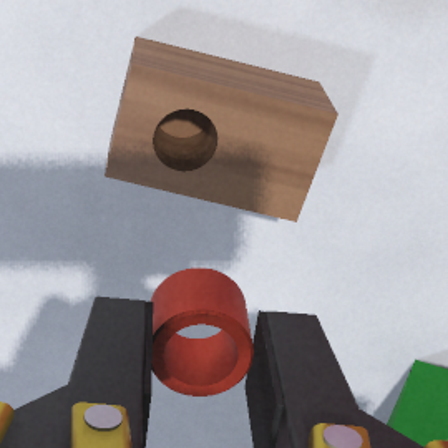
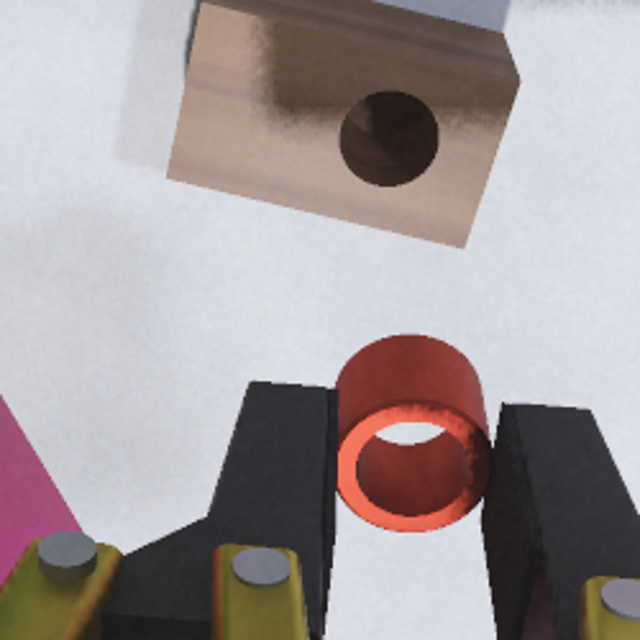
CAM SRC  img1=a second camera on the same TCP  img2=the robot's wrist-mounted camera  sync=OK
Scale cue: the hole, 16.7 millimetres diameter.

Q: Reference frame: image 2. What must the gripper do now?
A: It's lined up and straight, so push it straight in.
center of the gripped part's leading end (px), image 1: (197, 310)
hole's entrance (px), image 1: (185, 140)
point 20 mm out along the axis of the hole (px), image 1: (187, 169)
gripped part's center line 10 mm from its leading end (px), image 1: (199, 342)
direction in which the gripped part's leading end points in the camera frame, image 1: [0.06, -0.51, 0.86]
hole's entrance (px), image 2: (389, 139)
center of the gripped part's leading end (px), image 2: (407, 399)
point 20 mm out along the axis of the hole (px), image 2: (392, 183)
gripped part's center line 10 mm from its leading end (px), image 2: (410, 448)
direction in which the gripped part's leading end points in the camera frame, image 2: [0.06, -0.51, 0.86]
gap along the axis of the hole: 85.9 mm
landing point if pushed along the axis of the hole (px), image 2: (388, 139)
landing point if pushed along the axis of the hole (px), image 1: (185, 141)
